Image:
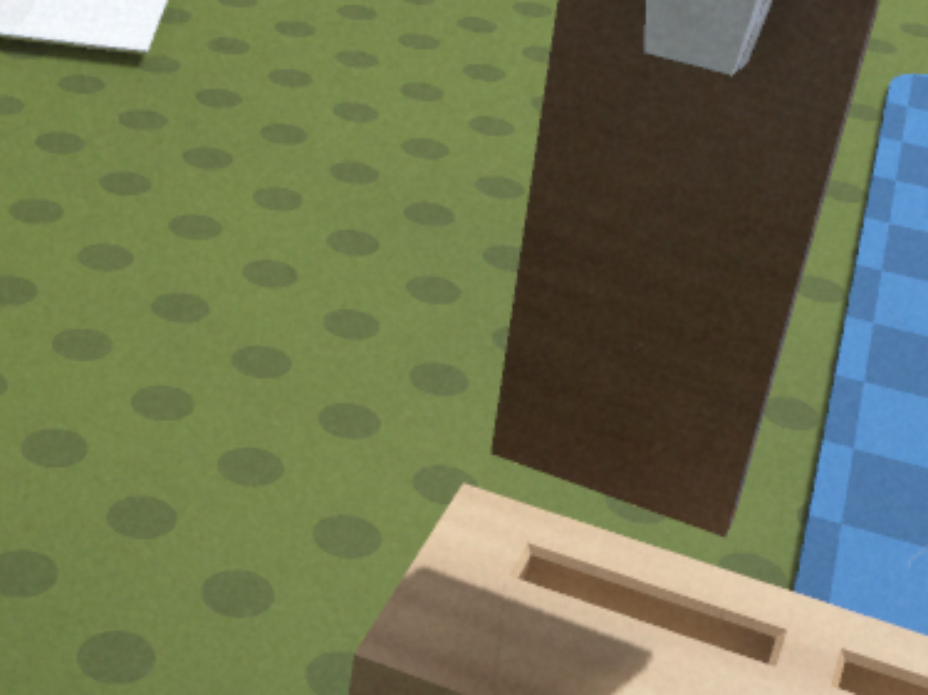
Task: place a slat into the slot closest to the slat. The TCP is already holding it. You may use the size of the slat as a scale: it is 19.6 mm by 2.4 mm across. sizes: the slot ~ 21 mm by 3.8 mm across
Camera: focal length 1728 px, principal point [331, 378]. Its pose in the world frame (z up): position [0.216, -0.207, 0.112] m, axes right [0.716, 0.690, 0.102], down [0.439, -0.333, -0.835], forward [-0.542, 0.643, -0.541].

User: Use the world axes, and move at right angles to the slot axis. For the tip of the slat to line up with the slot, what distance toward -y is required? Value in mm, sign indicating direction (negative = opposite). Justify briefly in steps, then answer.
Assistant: Move to the right ≈ 5.1 mm, along [0.89, 0.46, 0.00]
Move further from the camera ≈ -0.8 mm, along [-0.46, 0.89, 0.00]
y: 5.1 × 0.46 + -0.8 × 0.89 = 1.6 mm
Answer: -1.6

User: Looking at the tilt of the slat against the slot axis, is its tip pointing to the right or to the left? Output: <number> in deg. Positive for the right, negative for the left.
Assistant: +1

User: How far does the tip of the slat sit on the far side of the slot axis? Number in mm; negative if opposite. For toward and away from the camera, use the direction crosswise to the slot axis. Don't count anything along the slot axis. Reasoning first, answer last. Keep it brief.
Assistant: Tip at [610, 487], slot at [647, 602]
Gap along the axis ≈ 9.7 mm
Pushed straight in, it lands at [587, 580]
Its miss has a component of 5.8 px further from the camera
Scale that way ≈ 7.5 px/mm
Offset = 5.8 / 7.5 = 0.8 mm
Answer: +0.8

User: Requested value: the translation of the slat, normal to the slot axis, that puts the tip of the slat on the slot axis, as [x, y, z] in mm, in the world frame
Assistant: [4.9, 1.6, 0.0]

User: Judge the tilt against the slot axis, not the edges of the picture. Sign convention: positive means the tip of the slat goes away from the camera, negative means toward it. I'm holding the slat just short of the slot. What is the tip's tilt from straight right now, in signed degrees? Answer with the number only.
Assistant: 8

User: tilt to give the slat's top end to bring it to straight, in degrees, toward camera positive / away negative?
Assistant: -8°

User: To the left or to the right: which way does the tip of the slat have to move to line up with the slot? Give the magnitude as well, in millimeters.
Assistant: Right, 5.1 mm

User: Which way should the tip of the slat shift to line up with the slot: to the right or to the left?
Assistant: Right

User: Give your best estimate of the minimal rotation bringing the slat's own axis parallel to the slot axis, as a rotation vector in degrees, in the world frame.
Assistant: [-7, -3, 0]

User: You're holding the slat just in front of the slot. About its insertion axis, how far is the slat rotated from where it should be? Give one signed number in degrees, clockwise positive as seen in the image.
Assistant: +2°

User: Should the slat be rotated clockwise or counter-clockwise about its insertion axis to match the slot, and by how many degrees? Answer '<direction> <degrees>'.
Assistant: counter-clockwise 2
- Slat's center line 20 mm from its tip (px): [652, 287]
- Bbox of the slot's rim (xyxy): [518, 548, 778, 659]
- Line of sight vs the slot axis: 52°
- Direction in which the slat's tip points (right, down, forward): [-0.05, 0.76, 0.65]
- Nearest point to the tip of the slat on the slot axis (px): [671, 508]
